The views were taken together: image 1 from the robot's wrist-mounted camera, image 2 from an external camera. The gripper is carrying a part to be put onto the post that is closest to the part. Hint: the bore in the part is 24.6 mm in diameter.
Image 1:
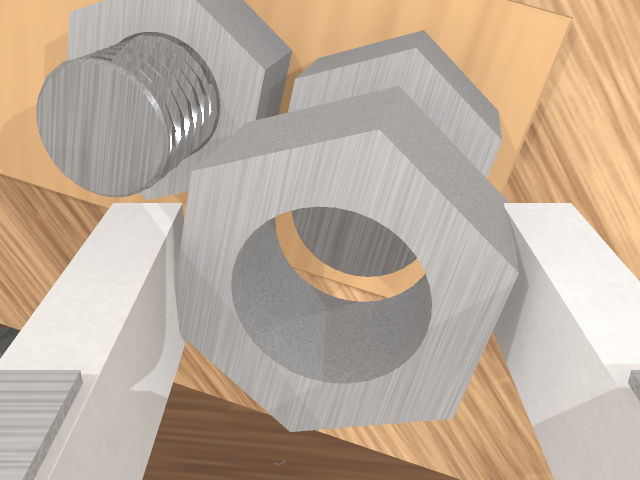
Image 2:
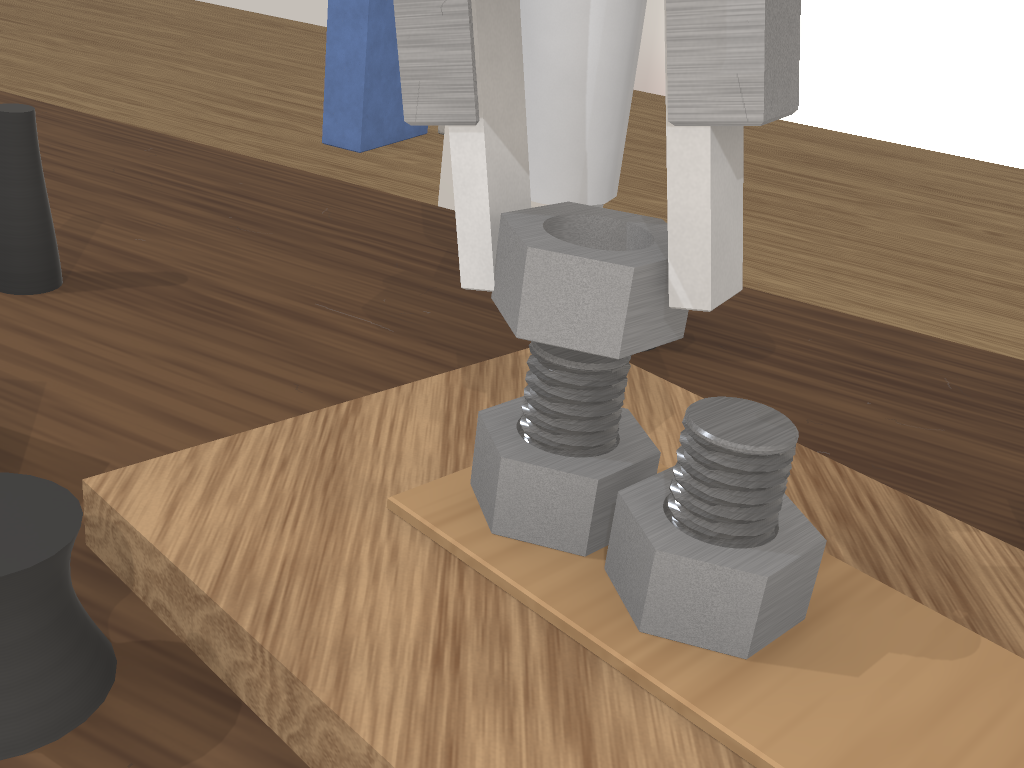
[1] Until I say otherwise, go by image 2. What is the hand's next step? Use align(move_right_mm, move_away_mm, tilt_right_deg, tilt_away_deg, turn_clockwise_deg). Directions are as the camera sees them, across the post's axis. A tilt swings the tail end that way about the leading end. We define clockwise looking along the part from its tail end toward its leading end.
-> align(0.1, 0.1, 0, 0, 0)
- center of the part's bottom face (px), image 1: [355, 229]
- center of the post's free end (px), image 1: [361, 214]
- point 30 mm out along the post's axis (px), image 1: [322, 317]
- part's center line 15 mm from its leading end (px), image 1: [337, 279]
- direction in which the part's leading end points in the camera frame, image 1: [0.21, -0.43, 0.88]
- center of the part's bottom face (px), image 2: [585, 318]
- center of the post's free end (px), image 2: [581, 343]
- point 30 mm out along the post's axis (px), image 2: [601, 216]
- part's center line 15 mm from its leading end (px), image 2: [595, 255]
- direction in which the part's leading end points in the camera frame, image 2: [-0.11, 0.90, 0.42]
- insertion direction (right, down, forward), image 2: [-0.11, 0.90, 0.42]
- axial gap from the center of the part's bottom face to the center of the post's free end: 6.1 mm
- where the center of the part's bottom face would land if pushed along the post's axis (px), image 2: [581, 343]
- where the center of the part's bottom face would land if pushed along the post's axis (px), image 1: [362, 213]

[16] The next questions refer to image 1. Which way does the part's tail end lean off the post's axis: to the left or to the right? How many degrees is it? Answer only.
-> 0°

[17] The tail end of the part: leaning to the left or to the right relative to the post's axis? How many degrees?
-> 0°
